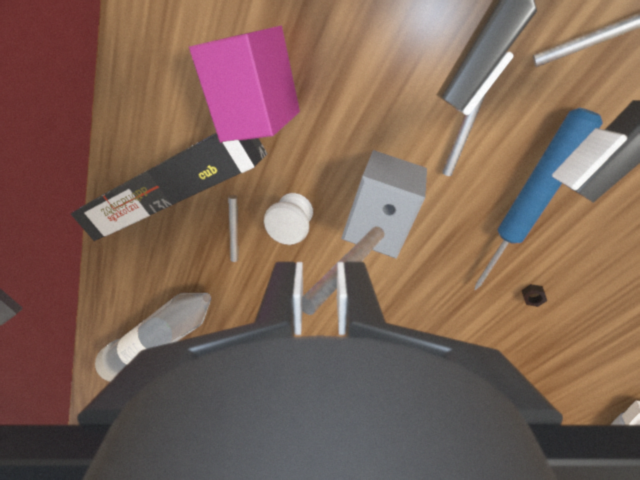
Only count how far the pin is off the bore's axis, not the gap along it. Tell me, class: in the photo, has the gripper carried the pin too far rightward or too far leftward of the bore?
It has carried it too far leftward.

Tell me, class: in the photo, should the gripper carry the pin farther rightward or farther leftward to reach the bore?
It should carry it farther rightward.

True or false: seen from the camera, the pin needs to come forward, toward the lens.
False

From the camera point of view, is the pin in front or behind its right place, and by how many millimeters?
In front, 8.2 mm

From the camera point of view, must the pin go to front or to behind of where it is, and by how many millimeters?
To behind, 8.2 mm

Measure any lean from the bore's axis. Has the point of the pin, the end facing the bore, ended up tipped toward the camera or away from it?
Away from it

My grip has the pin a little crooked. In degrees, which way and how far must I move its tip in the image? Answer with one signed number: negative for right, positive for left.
16°

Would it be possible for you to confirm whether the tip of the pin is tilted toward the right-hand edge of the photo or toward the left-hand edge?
It is tilted toward the right-hand edge.
